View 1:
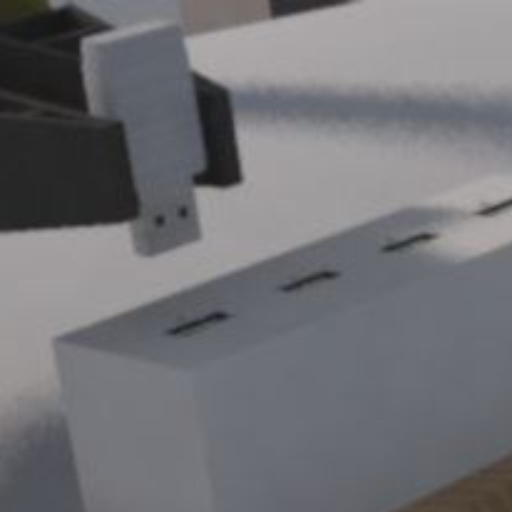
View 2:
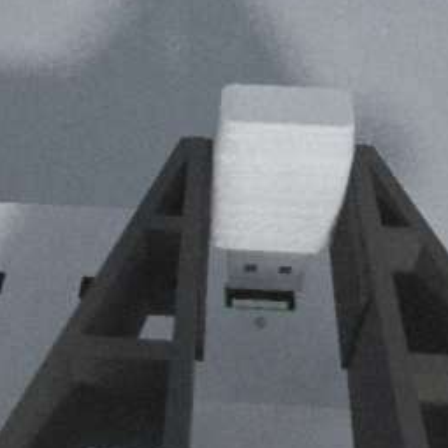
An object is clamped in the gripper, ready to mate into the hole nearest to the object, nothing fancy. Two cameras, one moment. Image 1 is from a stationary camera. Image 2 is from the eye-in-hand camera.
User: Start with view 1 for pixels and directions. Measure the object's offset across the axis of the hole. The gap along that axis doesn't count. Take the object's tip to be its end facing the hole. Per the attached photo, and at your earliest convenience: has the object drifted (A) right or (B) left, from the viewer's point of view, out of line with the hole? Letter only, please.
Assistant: B
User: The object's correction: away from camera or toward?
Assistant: Toward the camera.
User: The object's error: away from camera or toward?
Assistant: Away from the camera.
